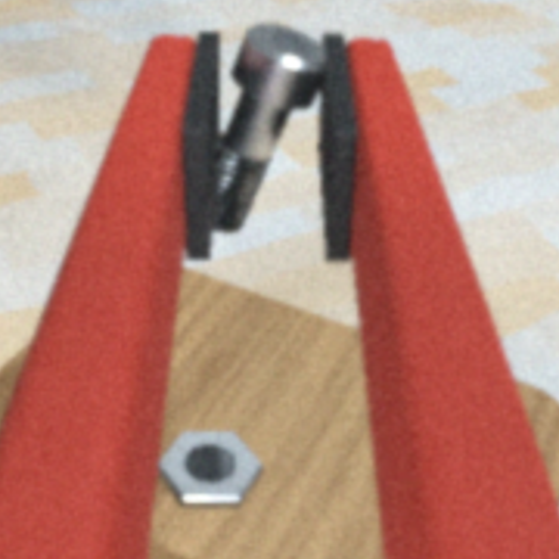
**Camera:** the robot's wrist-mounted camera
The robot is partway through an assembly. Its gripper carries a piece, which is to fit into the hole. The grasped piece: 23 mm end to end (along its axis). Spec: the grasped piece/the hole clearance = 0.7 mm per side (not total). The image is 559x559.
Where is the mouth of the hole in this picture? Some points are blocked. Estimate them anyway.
(210, 463)

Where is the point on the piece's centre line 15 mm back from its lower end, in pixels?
(264, 105)

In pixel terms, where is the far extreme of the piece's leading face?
(218, 204)

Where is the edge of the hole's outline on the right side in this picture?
(236, 464)

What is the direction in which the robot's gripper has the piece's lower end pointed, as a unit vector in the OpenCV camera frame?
[-0.36, 0.87, 0.34]

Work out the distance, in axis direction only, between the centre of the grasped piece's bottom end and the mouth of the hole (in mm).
45.1

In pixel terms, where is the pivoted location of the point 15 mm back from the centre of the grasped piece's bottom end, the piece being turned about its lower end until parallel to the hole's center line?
(224, 100)

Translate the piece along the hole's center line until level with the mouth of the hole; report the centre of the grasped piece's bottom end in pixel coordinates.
(207, 479)

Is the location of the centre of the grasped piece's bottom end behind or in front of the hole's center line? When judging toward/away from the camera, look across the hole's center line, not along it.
In front
